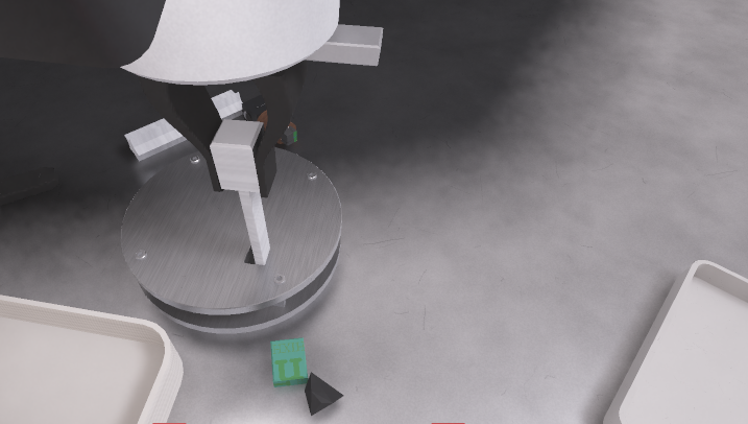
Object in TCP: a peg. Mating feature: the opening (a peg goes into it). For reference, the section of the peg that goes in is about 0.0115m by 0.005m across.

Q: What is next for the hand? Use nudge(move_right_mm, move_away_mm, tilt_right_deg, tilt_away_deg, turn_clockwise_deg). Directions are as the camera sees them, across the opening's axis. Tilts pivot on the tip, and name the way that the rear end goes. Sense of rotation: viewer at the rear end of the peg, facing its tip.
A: nudge(-4.8, 2.8, 2, -1, 2)
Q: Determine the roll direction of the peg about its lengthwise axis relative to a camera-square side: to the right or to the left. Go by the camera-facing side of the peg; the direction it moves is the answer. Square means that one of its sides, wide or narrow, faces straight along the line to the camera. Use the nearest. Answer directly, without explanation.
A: left
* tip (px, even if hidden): [263, 256]
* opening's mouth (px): [252, 253]
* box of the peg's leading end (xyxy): [256, 247, 269, 264]
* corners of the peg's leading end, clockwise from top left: [261, 247], [269, 248], [264, 264], [256, 263]
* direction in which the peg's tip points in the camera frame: [0.05, 0.63, 0.78]
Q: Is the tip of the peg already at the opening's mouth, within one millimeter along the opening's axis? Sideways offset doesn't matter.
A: yes
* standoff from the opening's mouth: 0.2 mm
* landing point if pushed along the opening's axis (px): [263, 256]
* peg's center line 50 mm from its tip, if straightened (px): [251, 183]
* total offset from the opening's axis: 5.6 mm
